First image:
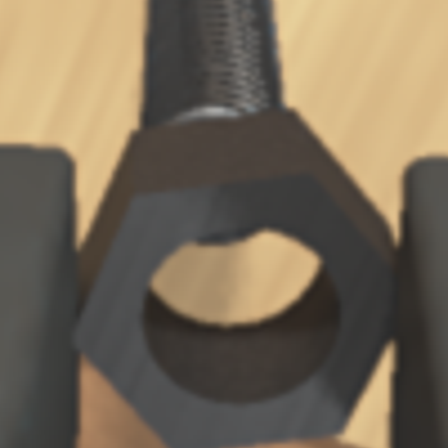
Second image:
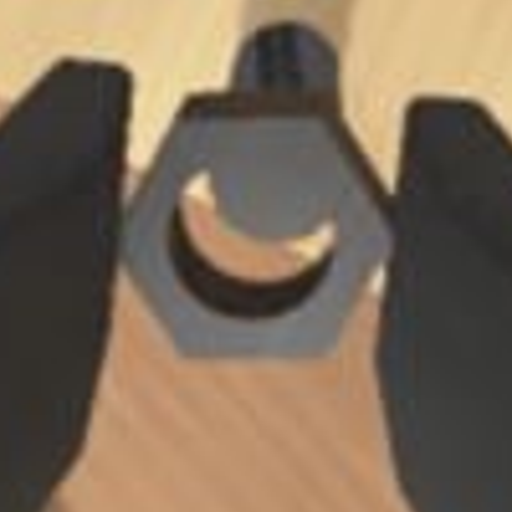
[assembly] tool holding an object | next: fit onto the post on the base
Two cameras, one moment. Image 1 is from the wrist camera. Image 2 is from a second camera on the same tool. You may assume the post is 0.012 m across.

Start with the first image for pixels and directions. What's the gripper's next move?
Swing the object's rear end 3° to the left, pivoting on its leading end. Shift the object 1.0 mm to the left. Then guide it straight on.
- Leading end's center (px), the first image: [230, 242]
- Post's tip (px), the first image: [214, 180]
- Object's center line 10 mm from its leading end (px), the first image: [241, 316]
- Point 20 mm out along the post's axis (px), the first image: [218, 327]
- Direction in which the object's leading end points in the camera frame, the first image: [0.00, -0.33, 0.95]
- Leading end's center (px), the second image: [261, 205]
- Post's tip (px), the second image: [275, 179]
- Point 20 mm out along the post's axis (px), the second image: [269, 243]
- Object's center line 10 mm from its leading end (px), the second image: [250, 241]
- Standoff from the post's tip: 9.1 mm
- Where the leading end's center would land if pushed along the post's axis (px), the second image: [264, 178]
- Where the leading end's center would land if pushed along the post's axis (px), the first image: [227, 181]
